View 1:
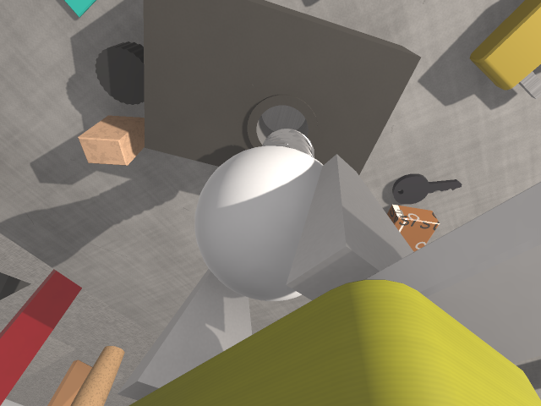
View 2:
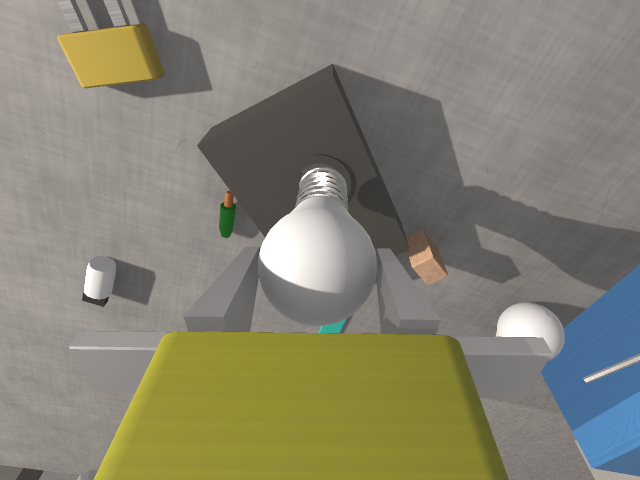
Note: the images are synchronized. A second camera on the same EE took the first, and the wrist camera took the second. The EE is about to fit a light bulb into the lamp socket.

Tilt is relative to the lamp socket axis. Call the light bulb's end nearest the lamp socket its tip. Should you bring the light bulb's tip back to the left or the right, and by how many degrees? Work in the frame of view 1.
The left, 4°
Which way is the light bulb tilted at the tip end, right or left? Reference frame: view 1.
Right
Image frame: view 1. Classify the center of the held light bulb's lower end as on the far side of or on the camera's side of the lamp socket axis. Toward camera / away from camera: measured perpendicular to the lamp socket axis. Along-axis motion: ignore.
Far side
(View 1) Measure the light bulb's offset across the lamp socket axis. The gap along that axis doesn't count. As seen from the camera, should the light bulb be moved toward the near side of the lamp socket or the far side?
near
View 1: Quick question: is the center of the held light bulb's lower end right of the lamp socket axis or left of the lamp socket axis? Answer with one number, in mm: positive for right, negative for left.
+3.2
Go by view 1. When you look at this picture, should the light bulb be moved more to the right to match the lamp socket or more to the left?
left
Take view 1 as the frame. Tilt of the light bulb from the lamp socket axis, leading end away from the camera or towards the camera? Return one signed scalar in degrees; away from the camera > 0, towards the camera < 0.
+5
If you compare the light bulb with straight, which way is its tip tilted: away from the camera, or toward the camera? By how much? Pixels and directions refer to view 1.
Away from the camera, 5 degrees
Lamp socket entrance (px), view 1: [282, 130]
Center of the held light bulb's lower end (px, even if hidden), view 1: [287, 153]
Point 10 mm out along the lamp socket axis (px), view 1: [281, 139]
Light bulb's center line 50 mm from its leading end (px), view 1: [274, 211]
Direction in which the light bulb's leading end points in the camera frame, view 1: [0.11, -0.52, 0.84]
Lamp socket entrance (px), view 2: [319, 184]
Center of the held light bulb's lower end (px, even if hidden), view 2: [323, 186]
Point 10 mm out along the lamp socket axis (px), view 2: [319, 193]
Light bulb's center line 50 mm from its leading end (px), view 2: [318, 255]
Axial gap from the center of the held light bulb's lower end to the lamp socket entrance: 13.2 mm
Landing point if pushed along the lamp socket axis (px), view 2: [323, 175]
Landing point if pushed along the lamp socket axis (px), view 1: [287, 141]
